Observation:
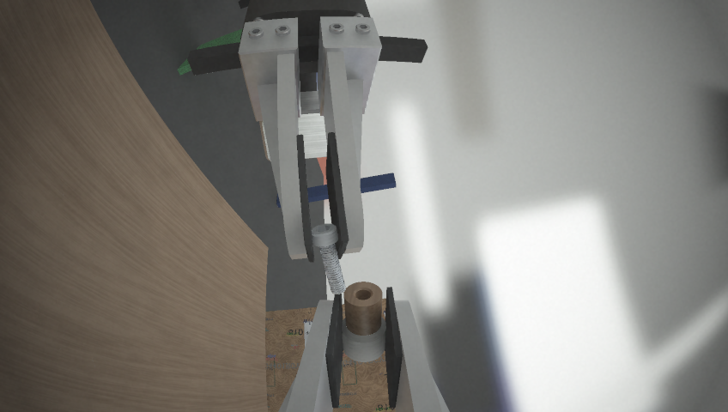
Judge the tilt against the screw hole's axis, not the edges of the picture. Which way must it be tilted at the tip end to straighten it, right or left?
left
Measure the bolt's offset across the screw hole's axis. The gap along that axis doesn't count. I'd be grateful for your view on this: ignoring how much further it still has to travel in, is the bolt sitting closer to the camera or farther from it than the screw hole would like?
closer
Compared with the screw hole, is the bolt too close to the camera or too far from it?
Too close
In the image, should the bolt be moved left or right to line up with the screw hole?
Right
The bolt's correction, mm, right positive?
6.4 mm
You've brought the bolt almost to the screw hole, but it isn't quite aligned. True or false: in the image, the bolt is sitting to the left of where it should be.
True
